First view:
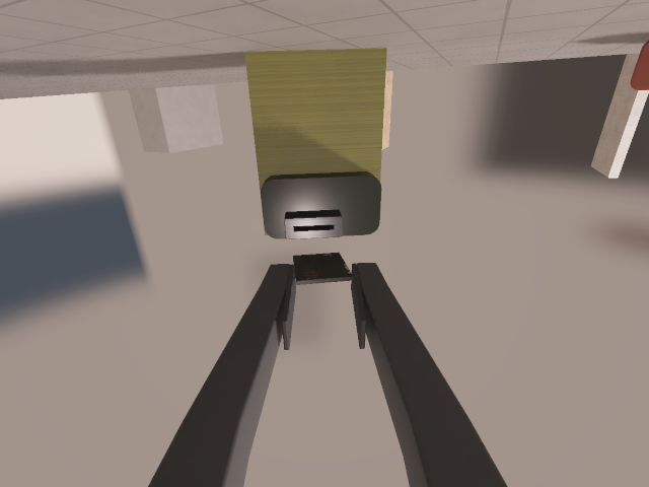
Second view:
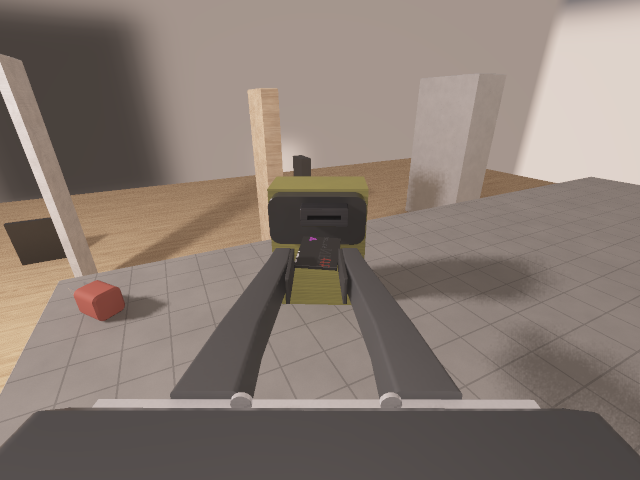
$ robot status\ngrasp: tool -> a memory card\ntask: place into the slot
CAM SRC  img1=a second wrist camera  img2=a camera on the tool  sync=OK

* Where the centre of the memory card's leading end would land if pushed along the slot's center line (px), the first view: (313, 228)
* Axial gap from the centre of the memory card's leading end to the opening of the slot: 39 mm
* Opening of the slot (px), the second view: (324, 217)
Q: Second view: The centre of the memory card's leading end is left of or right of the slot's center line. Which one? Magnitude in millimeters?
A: 0 mm
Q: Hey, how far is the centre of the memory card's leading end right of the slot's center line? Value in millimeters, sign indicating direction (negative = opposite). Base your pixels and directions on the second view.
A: 0
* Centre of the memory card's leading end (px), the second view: (322, 238)
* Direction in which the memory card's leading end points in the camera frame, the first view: [-0.13, -0.31, 0.94]
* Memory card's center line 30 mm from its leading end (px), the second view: (315, 265)
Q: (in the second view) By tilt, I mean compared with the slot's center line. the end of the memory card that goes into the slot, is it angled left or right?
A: right
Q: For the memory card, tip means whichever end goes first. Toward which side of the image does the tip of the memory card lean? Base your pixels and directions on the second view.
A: Right
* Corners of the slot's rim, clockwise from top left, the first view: (293, 226), (333, 224), (333, 229), (293, 231)
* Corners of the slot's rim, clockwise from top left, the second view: (307, 215), (341, 215), (341, 220), (307, 219)
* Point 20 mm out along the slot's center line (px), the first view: (314, 240)
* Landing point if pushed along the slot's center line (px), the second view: (324, 217)
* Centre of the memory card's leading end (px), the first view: (316, 255)
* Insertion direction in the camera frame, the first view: [-0.05, -0.41, 0.91]
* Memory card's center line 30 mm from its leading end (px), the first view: (324, 278)
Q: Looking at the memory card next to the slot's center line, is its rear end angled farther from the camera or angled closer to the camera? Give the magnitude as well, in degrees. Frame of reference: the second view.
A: Farther, 7°
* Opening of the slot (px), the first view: (313, 228)
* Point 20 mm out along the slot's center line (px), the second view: (323, 227)
